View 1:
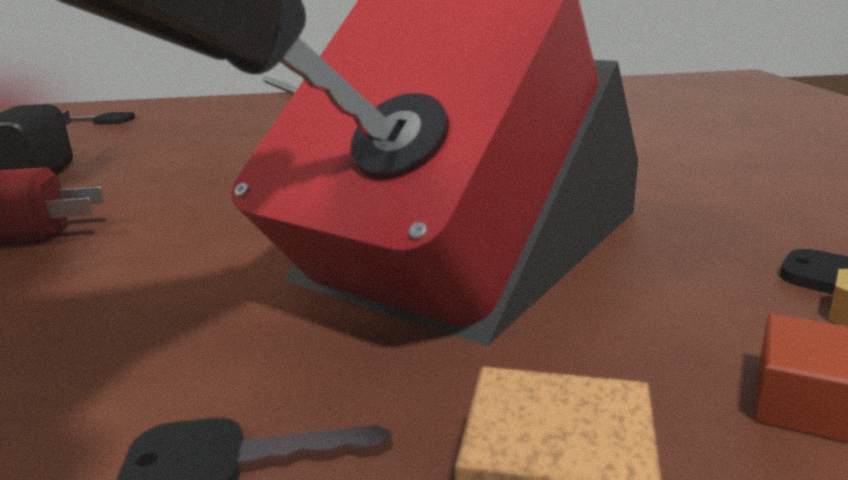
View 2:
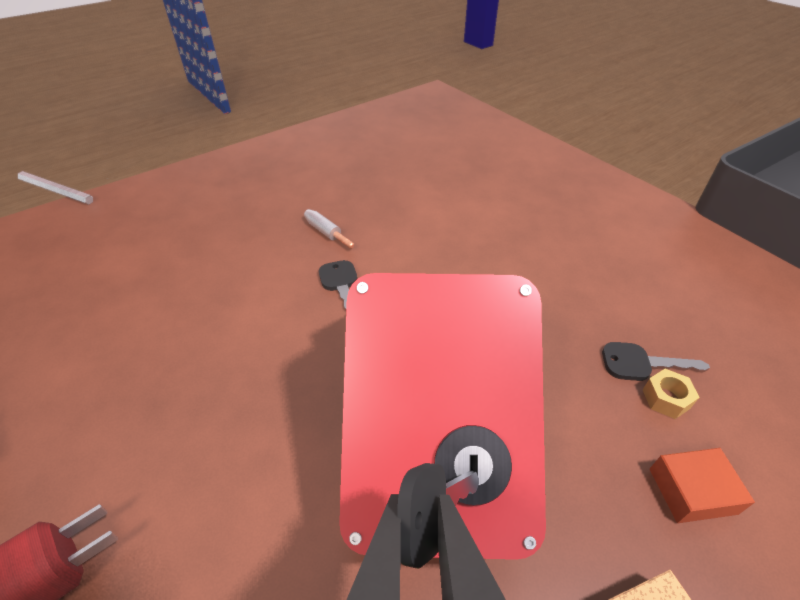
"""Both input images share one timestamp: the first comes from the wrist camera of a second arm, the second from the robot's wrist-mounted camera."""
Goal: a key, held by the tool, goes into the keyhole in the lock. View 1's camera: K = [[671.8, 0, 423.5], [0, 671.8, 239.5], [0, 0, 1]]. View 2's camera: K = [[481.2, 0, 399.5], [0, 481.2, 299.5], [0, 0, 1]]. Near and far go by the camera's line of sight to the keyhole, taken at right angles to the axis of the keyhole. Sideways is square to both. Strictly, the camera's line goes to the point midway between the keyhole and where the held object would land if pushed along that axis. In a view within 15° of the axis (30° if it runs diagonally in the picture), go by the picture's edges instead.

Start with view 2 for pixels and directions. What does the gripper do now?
Swing the key's back end 26° to the right, pivoting on its tip. Shift the key 4.2 mm toward the top of the picture. Then guide it straight in.
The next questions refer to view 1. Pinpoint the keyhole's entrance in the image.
[396, 130]
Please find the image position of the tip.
[385, 137]
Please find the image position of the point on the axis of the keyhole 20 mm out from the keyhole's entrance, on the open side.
[360, 71]
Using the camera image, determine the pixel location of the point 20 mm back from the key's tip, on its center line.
[322, 80]
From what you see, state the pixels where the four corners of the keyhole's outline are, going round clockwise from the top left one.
[398, 118], [407, 120], [394, 142], [385, 141]
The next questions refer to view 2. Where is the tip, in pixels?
[475, 480]
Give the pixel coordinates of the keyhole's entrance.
[473, 465]
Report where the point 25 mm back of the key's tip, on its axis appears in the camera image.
[447, 498]
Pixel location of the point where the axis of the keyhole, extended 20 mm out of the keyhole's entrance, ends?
[482, 480]
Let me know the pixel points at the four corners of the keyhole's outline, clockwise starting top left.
[469, 454], [477, 454], [477, 477], [469, 476]
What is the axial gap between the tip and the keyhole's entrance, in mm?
2.5 mm
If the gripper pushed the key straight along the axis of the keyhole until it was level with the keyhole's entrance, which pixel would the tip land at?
[474, 478]
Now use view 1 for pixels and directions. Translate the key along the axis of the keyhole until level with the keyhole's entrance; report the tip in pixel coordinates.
[389, 143]
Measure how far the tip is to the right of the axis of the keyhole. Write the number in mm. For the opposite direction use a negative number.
-3.2
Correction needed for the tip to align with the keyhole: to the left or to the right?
Right
